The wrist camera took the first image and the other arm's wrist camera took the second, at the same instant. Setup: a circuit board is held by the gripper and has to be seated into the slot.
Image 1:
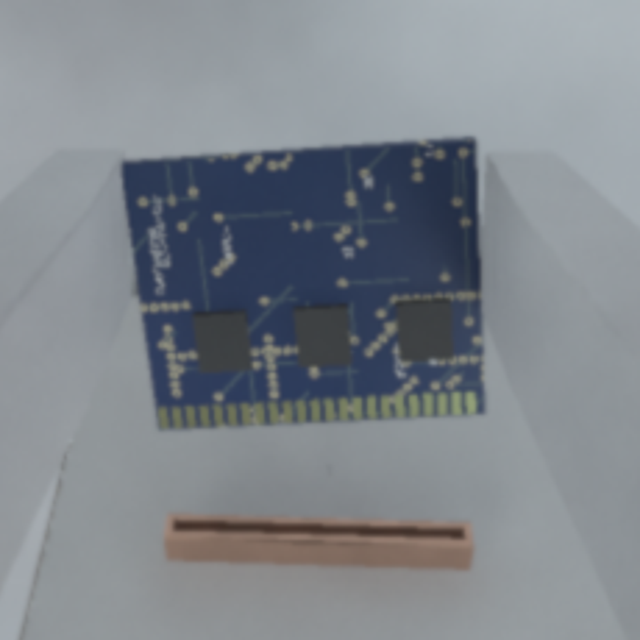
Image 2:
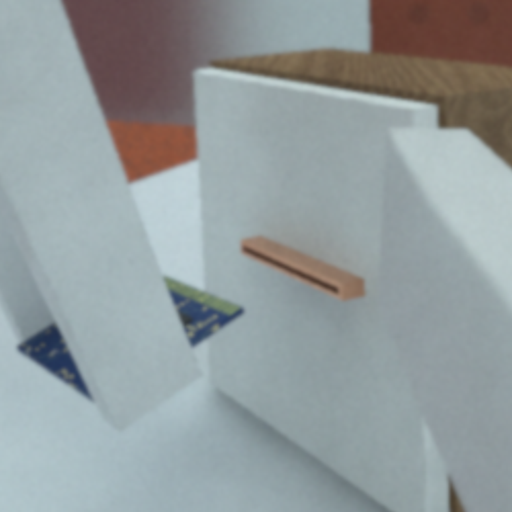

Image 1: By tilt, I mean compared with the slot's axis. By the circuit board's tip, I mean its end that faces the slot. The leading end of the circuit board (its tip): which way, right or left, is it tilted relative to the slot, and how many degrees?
Right, 5°
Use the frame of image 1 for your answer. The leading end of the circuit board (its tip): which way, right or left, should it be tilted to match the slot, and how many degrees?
Left, 5°
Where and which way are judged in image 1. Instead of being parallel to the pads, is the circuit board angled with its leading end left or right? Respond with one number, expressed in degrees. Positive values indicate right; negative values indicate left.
5
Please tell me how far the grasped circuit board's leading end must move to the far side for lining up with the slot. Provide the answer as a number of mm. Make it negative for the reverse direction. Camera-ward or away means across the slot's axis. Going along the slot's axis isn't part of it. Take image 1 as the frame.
0
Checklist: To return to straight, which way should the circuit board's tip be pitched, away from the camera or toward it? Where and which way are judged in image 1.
The tip should be pitched 18° away from the camera.
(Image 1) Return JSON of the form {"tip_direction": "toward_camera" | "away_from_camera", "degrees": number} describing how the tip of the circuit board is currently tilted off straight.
{"tip_direction": "toward_camera", "degrees": 18}
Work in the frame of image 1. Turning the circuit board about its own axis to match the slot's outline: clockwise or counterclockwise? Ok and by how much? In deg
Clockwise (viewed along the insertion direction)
clockwise, 1°
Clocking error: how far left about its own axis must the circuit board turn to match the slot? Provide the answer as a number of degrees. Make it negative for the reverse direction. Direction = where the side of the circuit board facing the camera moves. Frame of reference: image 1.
1
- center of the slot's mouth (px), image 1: [318, 529]
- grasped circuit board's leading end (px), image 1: [320, 420]
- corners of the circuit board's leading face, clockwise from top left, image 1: [163, 424], [480, 408], [482, 415], [161, 431]
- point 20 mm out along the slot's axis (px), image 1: [319, 456]
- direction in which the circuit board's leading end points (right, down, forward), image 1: [0.09, 0.95, 0.28]
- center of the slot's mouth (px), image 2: [287, 268]
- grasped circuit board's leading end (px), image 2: [191, 287]
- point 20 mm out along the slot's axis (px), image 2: [221, 281]
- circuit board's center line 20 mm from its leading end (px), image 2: [128, 328]
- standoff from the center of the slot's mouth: 29 mm
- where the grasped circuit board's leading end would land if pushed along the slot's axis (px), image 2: [287, 268]
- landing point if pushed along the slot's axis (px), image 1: [317, 529]
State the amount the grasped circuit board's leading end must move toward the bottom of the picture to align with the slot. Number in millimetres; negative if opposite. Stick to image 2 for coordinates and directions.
0
